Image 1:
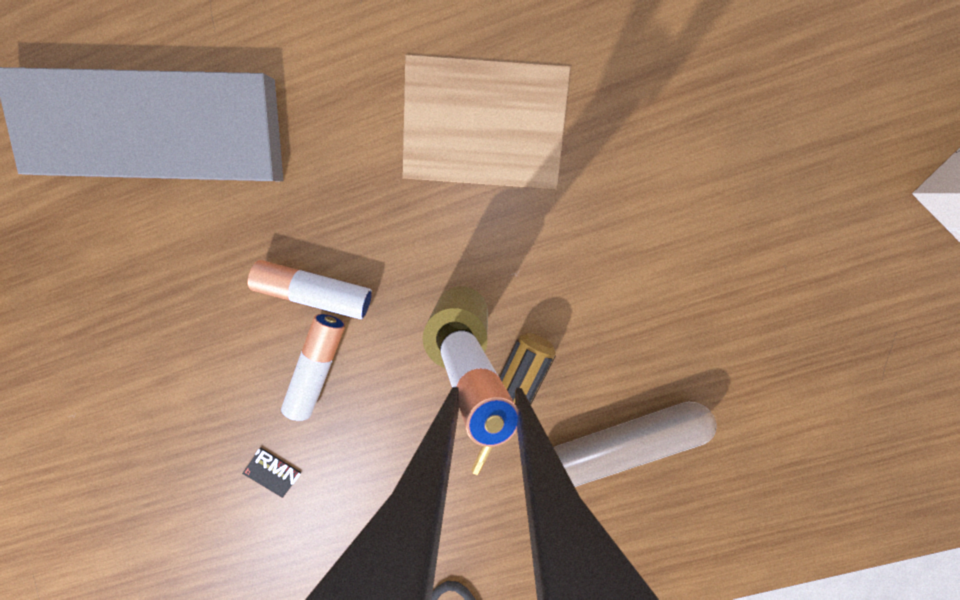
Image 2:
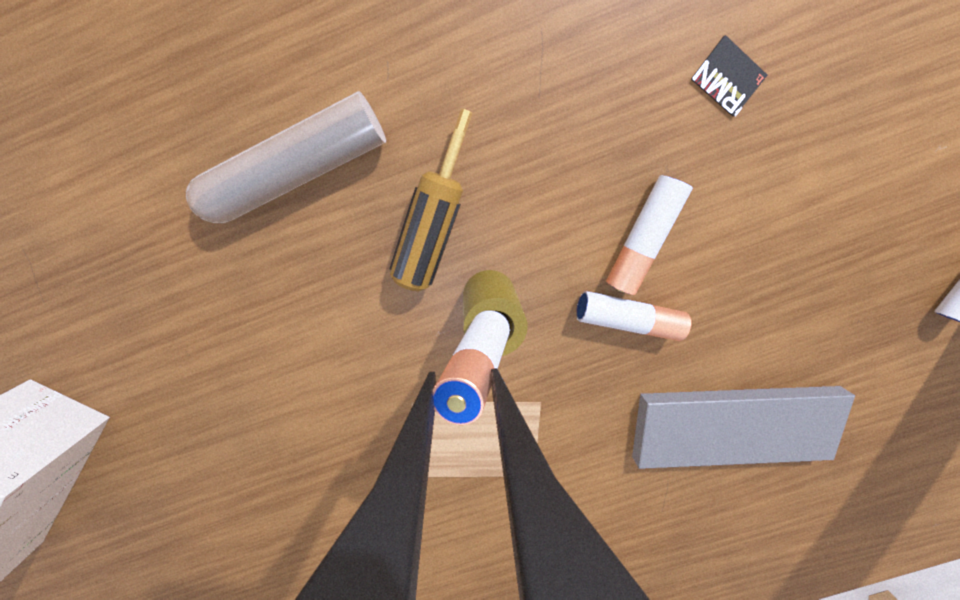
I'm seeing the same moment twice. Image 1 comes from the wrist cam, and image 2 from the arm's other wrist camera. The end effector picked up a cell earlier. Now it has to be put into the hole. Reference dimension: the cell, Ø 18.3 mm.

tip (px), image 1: (460,349)
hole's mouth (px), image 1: (455,339)
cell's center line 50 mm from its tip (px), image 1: (483,400)
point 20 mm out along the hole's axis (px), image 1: (451,355)
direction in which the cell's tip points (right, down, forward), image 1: [-0.22, -0.26, 0.94]
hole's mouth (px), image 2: (495,328)
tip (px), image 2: (490,328)
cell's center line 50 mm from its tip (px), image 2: (467,380)
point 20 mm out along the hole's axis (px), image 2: (499,346)
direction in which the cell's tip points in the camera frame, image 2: [0.20, -0.32, 0.93]
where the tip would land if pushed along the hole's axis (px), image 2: (489,323)
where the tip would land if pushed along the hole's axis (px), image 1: (460,344)

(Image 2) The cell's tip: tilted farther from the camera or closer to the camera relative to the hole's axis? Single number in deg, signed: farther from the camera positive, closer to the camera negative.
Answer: 3

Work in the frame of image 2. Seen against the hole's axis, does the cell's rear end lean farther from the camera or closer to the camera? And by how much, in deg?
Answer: closer, 3°

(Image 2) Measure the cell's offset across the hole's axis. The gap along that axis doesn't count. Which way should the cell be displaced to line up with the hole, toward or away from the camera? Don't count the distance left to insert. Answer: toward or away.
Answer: away

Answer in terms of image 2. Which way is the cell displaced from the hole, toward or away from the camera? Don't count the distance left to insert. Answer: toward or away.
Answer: toward

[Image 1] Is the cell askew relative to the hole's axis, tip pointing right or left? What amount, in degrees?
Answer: left, 14°

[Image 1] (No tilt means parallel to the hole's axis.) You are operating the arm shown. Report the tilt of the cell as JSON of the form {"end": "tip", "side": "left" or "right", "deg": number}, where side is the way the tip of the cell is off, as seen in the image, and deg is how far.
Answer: {"end": "tip", "side": "left", "deg": 14}

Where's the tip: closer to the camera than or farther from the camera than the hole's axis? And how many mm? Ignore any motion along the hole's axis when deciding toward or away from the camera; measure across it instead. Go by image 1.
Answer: farther, 2.0 mm

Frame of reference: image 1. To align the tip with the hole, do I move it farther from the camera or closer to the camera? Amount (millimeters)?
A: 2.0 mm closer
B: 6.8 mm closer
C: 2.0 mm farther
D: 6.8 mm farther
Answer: A
